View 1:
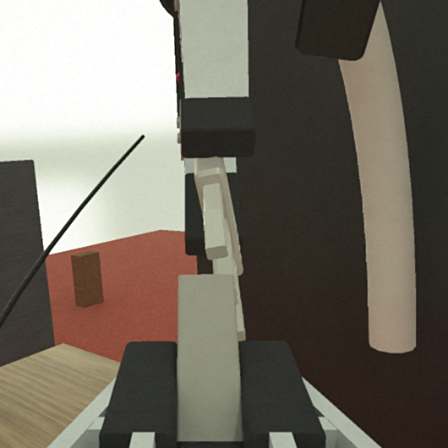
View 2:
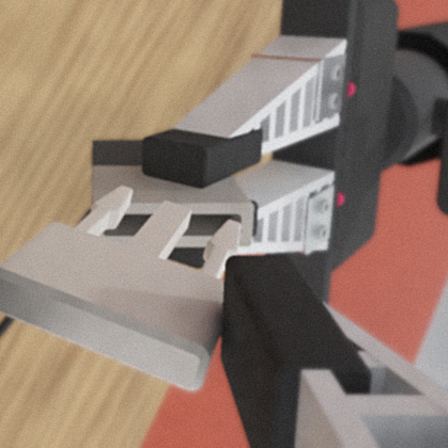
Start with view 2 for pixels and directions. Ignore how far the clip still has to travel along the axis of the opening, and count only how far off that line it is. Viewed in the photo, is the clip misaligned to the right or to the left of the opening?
Right
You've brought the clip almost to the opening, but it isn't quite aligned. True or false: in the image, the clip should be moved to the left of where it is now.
True
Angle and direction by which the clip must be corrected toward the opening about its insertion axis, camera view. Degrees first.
11.2° counterclockwise
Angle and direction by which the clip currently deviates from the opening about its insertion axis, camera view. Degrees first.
11.2° clockwise
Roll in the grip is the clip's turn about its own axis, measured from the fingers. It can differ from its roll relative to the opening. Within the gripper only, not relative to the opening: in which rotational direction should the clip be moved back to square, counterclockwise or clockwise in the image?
Counterclockwise
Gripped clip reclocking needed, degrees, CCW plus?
+11.1°
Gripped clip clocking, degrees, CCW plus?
-11.1°
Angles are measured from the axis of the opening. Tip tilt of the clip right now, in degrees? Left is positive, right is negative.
-20.3°
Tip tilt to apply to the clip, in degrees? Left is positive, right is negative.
+20.3°
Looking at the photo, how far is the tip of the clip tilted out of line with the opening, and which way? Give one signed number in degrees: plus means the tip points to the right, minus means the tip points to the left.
20.3°
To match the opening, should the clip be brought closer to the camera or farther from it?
Farther
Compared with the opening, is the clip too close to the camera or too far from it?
Too close
